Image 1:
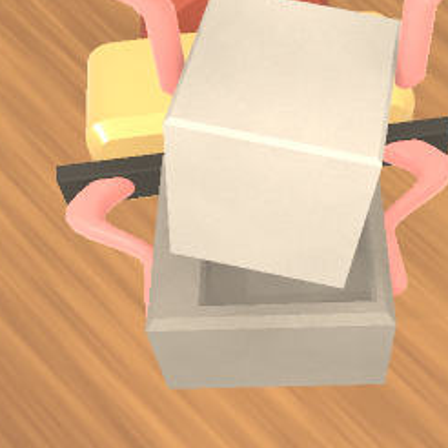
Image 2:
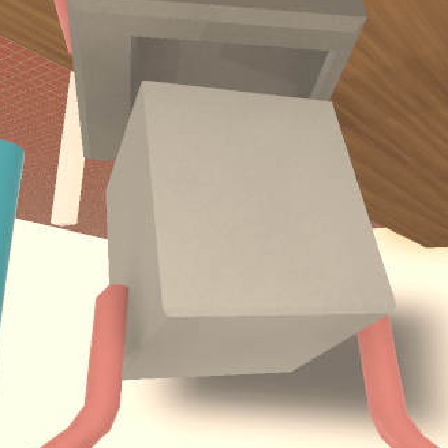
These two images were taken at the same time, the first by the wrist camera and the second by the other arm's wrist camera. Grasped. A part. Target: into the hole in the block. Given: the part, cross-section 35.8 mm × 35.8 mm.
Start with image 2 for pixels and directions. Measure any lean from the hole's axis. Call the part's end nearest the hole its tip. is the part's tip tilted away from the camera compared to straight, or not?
no
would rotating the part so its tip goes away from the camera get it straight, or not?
yes
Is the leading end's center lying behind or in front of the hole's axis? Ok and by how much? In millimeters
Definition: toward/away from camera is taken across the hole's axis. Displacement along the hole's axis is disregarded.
in front, 1 mm
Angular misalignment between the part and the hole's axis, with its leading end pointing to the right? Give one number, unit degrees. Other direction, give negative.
-7
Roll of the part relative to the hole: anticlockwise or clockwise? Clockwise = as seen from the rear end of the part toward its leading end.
clockwise
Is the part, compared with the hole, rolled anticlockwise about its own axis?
no
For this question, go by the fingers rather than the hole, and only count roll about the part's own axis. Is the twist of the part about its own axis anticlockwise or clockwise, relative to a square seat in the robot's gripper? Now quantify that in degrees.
clockwise, 11 degrees
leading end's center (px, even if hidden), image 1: (272, 203)
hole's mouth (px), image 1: (285, 230)
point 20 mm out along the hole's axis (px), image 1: (282, 174)
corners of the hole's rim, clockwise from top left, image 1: (209, 171), (359, 166), (372, 297), (203, 302)
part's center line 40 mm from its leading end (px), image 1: (291, 67)
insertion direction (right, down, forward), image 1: [0.05, 0.57, 0.82]
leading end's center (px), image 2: (209, 146)
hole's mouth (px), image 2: (220, 109)
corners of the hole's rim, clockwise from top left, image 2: (136, 40), (329, 54), (284, 162), (134, 153)
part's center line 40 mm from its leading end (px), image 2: (241, 346)
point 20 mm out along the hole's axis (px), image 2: (222, 190)
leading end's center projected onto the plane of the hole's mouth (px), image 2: (208, 108)
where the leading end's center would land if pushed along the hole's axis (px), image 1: (274, 229)
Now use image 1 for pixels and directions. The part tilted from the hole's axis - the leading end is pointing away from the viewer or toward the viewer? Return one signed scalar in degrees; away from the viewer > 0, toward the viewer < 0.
1
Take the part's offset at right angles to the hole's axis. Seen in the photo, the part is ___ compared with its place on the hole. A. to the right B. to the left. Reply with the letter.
B
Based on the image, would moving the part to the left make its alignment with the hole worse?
Yes
